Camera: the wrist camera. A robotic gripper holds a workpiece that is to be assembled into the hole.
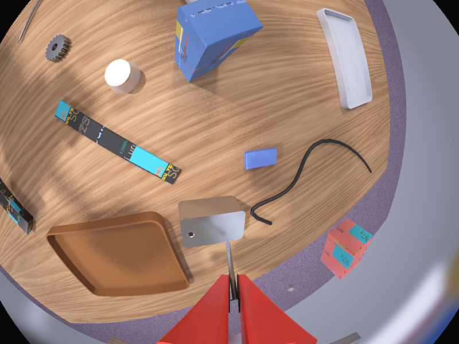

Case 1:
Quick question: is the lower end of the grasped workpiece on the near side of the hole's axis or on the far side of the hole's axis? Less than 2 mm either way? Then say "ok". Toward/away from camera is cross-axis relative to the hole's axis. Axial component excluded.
far side

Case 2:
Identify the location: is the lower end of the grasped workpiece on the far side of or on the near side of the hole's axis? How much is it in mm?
17 mm to the far side

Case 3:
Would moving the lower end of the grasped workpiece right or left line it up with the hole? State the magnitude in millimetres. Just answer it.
31 mm left

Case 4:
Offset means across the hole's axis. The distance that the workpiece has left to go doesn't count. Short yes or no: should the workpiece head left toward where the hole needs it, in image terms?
Yes

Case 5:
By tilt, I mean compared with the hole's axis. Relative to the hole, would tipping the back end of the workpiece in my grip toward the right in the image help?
Yes

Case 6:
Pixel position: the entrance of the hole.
[190, 234]

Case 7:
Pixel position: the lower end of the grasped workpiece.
[227, 238]

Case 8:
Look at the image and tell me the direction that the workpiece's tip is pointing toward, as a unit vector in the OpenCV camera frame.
[-0.11, -0.41, 0.90]

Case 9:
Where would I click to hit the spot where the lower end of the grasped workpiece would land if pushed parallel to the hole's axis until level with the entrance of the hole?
[226, 237]

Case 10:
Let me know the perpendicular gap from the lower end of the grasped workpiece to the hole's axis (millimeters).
36
